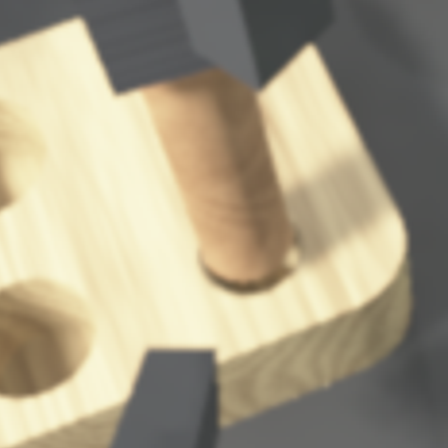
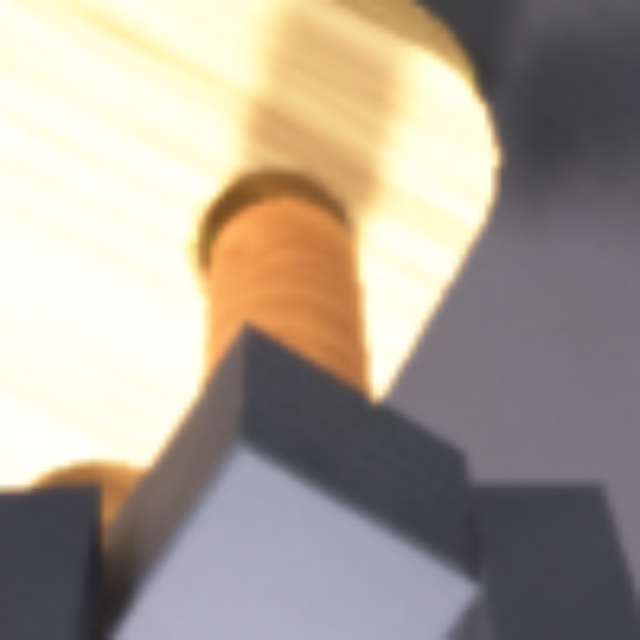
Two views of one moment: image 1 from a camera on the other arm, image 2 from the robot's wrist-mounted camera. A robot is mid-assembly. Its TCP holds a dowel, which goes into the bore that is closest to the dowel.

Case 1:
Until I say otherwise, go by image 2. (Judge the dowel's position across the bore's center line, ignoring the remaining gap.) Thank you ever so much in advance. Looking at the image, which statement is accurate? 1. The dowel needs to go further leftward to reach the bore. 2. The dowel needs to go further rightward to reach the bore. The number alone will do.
1
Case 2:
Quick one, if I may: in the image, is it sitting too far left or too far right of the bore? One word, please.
right
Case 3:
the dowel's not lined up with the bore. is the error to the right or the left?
to the right
